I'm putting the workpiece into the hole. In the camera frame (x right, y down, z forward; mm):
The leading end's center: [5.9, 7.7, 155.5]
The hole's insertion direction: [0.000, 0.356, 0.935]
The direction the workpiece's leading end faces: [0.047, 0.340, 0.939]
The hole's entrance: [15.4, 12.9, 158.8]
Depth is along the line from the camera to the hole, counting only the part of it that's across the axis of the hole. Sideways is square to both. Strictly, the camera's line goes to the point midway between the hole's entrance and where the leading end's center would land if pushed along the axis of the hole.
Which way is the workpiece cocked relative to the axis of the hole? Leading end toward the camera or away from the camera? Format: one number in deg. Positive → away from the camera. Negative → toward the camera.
1

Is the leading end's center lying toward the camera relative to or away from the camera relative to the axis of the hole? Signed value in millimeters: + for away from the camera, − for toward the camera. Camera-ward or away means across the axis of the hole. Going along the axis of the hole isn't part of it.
1.4

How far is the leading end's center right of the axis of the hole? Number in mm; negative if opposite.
-10.1

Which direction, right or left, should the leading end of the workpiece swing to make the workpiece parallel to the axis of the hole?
left
